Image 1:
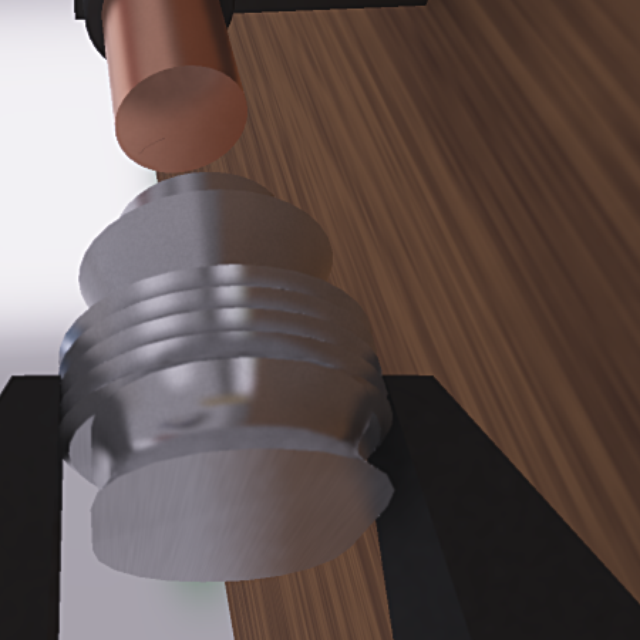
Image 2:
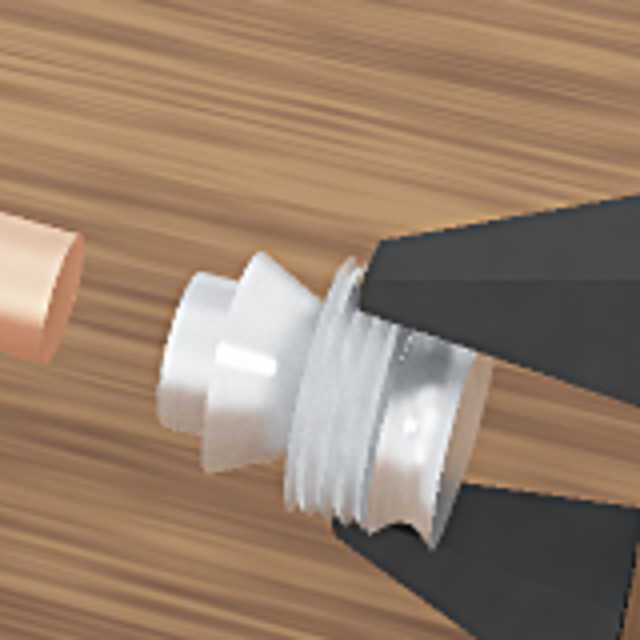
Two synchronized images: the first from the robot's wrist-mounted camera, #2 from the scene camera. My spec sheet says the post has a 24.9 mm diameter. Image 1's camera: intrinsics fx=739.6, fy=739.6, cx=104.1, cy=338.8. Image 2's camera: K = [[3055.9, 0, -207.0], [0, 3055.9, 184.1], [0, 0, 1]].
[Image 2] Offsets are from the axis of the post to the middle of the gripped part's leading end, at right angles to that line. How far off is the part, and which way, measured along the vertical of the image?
2.6 mm toward the bottom
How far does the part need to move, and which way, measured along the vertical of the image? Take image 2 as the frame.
2.6 mm toward the top
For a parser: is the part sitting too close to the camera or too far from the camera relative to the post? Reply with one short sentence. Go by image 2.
It is too close to the camera.
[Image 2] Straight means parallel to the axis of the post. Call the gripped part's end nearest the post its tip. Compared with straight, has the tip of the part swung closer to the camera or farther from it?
farther
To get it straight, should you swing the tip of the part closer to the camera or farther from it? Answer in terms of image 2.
closer
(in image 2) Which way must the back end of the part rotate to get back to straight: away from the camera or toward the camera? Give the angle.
Away from the camera, 3°
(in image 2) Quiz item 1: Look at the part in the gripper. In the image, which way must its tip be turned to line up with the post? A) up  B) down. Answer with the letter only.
A
